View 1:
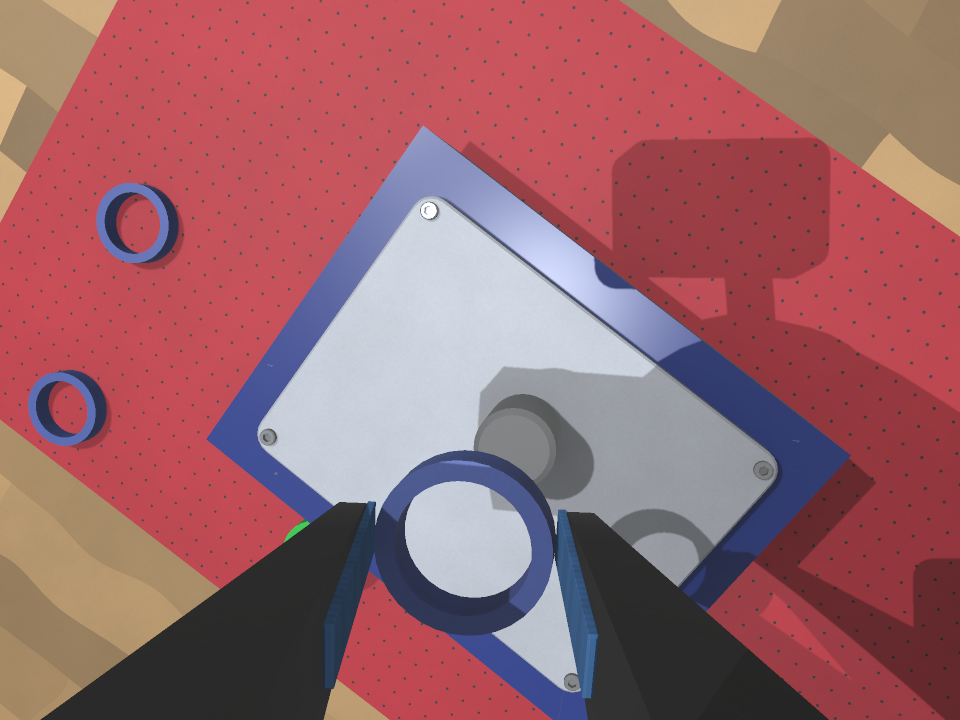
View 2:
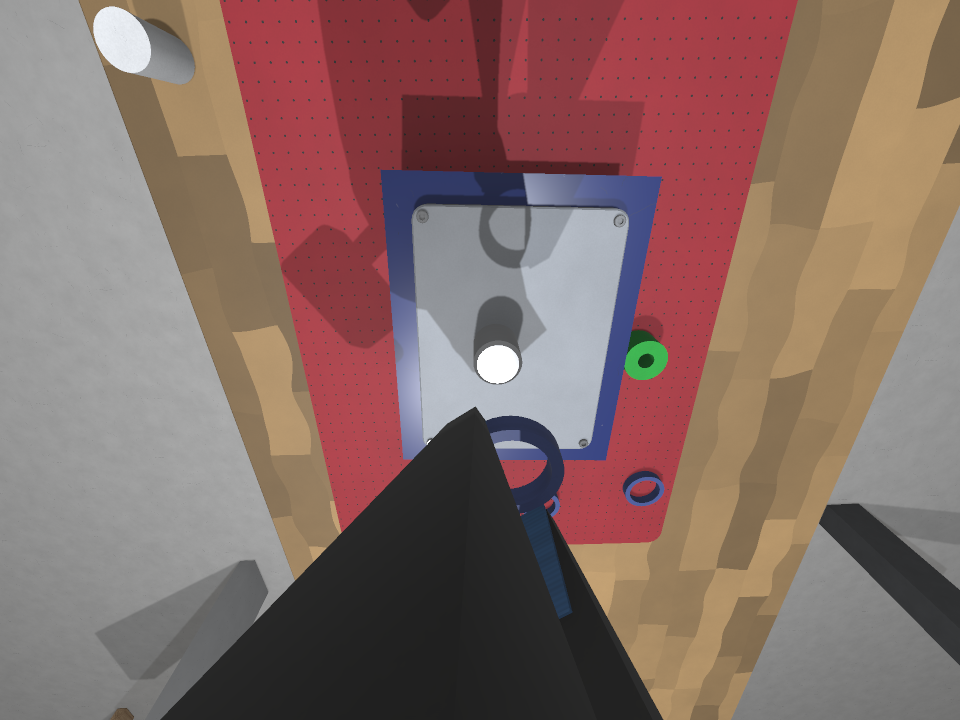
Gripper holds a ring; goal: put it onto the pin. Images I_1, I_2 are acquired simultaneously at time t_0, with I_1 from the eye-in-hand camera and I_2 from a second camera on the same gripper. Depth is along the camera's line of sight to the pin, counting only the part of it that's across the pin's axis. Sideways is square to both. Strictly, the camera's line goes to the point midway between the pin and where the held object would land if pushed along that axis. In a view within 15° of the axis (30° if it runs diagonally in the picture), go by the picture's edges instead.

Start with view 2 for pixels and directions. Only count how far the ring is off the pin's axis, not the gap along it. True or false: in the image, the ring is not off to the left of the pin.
False

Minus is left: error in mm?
-0.9 mm
